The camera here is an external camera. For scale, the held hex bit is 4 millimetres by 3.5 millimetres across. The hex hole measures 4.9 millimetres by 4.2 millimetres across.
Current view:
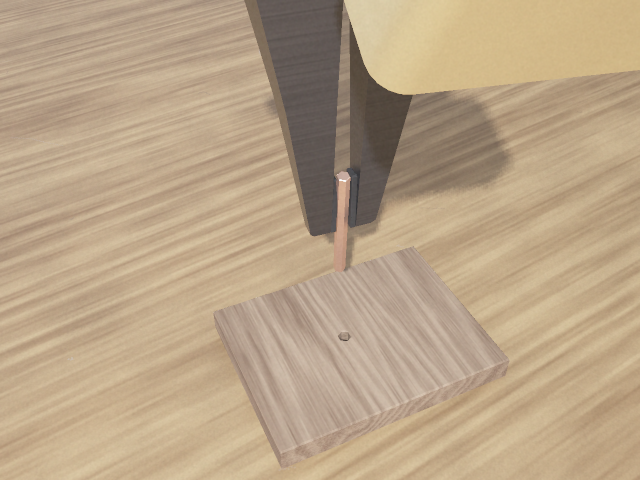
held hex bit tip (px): (339, 267)
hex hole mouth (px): (344, 335)
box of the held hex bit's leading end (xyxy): [333, 263, 344, 272]
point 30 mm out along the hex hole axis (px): (346, 278)
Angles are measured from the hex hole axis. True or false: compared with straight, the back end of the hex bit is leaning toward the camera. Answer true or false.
true
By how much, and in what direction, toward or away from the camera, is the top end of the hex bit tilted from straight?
14° toward the camera
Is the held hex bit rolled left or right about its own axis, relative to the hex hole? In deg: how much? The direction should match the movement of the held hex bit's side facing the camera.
Unclear from this view: probably between 25 degrees left and 4 degrees right. I'd look again from closer, or from another side.
